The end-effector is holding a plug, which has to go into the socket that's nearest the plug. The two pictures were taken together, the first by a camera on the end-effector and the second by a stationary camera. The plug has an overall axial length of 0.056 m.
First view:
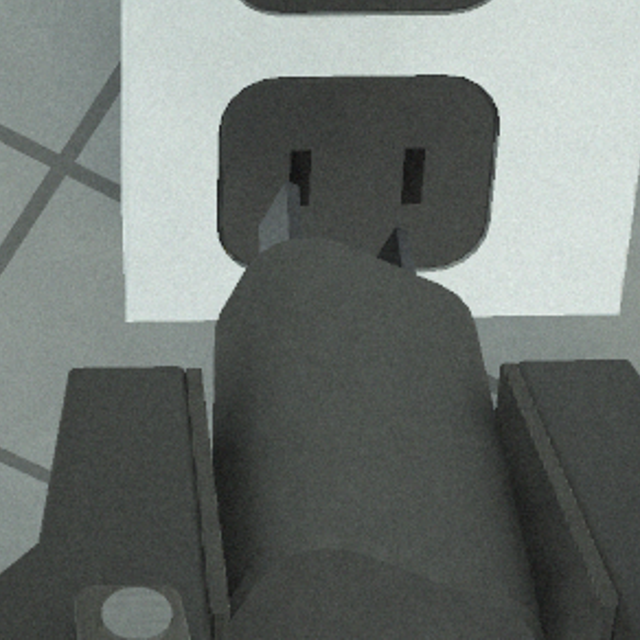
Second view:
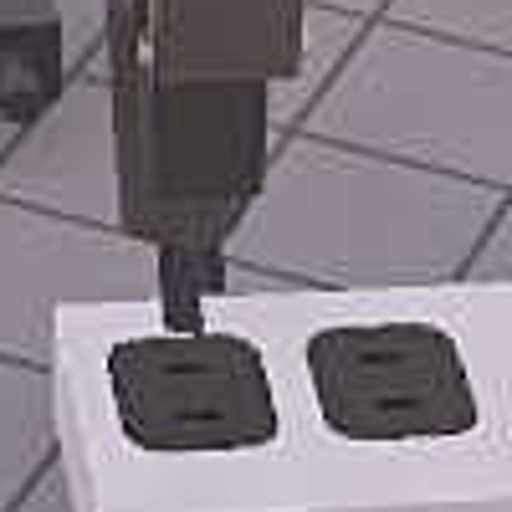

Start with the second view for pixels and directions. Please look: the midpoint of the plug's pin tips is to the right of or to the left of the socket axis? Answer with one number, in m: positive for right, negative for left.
0.0000
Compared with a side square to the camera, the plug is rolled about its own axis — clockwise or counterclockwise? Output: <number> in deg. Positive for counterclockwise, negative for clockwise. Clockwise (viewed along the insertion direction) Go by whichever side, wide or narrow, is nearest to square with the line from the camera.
-17
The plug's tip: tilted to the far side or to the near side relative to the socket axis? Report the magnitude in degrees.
Near side, 4 degrees
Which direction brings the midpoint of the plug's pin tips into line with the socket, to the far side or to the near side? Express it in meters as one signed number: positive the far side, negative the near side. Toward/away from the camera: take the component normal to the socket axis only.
-0.0045
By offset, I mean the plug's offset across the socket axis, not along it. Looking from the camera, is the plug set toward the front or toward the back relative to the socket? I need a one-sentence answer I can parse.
It is set toward the back.
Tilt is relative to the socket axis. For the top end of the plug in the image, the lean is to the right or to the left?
left
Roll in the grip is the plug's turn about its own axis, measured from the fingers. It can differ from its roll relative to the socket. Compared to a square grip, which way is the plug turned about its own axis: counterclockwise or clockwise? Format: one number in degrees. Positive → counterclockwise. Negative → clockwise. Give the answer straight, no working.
-24
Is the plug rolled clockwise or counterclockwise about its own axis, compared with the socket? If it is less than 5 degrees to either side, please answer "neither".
Clockwise
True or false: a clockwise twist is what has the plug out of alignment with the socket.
True
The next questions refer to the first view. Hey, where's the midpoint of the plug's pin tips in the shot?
(333, 227)
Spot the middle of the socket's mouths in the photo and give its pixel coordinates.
(356, 177)
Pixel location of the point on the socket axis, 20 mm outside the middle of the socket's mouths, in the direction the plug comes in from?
(388, 273)
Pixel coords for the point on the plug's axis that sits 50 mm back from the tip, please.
(370, 598)
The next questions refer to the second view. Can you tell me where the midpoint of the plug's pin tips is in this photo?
(194, 311)
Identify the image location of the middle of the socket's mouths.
(192, 391)
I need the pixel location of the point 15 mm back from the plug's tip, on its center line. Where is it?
(189, 225)
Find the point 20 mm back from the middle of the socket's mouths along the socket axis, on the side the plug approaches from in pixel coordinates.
(195, 285)
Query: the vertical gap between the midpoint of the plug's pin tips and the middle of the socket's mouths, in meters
0.0121 m
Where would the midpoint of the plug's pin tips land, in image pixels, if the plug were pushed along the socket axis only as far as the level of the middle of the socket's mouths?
(193, 375)
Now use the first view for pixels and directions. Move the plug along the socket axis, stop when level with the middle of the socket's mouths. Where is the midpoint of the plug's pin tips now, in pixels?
(317, 171)
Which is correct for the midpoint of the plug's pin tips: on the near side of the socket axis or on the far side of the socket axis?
Near side
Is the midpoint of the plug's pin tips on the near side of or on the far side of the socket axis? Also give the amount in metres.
Near side, 0.0021 m
